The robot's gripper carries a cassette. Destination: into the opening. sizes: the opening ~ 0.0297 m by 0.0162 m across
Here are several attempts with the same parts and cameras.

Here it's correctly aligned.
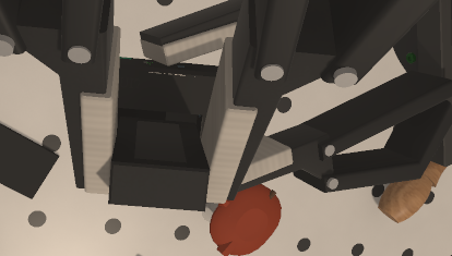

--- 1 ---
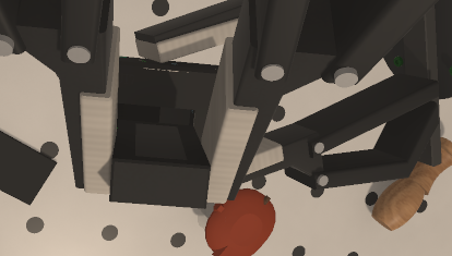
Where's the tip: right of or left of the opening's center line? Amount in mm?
Right, 1 mm
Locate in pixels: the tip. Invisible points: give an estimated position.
(154, 138)
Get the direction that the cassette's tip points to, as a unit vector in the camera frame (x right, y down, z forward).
[-0.05, -0.27, 0.96]

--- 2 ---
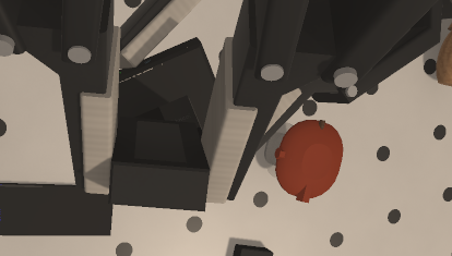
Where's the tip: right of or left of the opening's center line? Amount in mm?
0 mm
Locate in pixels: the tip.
(156, 135)
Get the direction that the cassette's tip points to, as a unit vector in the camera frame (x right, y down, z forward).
[-0.03, -0.30, 0.95]

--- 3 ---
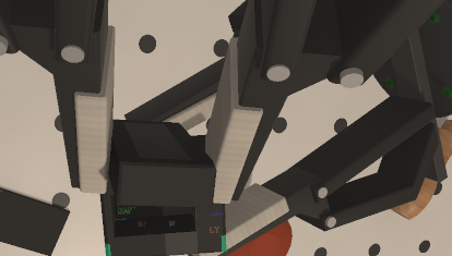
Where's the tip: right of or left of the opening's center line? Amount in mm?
Left, 3 mm
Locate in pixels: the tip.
(140, 137)
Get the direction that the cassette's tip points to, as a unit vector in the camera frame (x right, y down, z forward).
[-0.17, -0.29, 0.94]

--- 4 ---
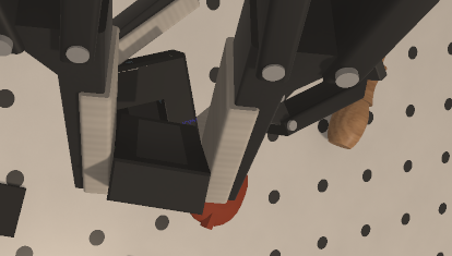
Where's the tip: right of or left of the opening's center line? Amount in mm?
Right, 7 mm
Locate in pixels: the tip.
(156, 135)
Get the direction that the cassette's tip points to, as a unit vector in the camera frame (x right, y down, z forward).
[-0.03, -0.30, 0.95]

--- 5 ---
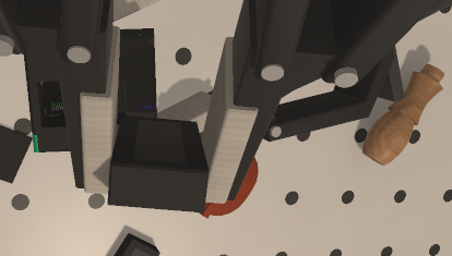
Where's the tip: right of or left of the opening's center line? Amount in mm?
Right, 26 mm
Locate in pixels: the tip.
(157, 134)
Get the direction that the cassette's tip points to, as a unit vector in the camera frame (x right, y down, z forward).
[-0.02, -0.32, 0.95]

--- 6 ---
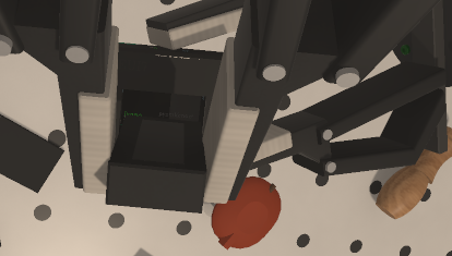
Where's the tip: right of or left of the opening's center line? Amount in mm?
0 mm
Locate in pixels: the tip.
(161, 134)
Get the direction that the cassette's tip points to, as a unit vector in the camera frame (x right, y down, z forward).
[0.02, -0.32, 0.95]

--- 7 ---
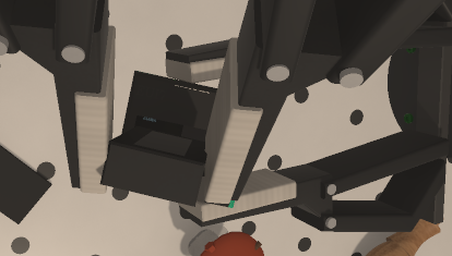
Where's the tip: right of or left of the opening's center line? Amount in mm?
Left, 2 mm
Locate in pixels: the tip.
(169, 150)
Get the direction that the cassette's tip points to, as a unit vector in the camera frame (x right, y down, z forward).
[0.08, -0.15, 0.99]
